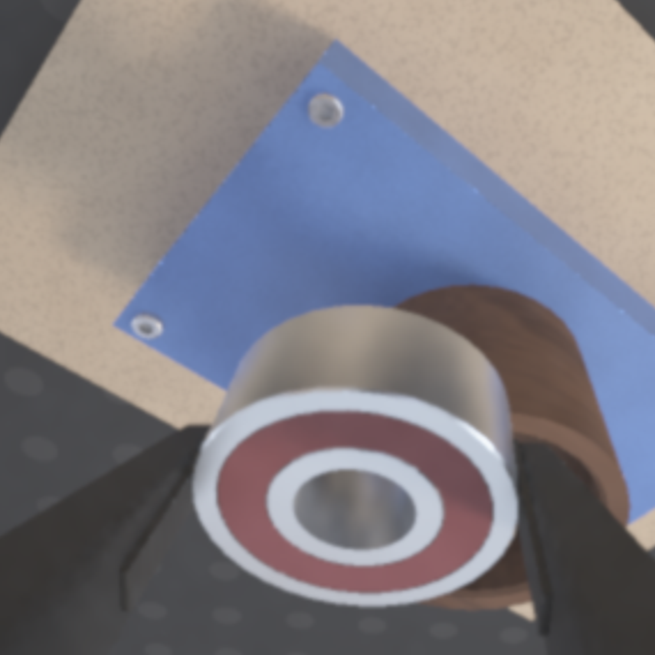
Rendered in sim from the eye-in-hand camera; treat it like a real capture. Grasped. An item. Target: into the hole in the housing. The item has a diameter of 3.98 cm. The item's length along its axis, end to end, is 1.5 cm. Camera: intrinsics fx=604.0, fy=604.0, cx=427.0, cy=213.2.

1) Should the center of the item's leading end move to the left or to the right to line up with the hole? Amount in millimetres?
right, 16.8 mm

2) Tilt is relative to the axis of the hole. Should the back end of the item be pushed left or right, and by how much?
Right, 2°

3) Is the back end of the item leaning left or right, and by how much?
Left, 2°

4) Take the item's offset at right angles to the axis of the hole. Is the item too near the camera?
Yes

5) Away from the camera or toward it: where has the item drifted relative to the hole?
Toward it

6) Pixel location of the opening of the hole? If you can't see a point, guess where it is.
(479, 521)

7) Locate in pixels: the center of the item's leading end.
(369, 418)

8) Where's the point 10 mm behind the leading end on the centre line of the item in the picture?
(360, 478)

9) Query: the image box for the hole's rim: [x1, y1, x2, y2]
[356, 433, 602, 595]

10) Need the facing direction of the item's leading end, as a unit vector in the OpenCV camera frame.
[0.04, -0.47, 0.88]

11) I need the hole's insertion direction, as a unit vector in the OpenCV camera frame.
[0.00, -0.46, 0.89]

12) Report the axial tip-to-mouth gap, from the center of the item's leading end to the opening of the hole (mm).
1.8 mm

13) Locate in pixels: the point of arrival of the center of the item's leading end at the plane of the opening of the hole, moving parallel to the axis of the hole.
(370, 409)
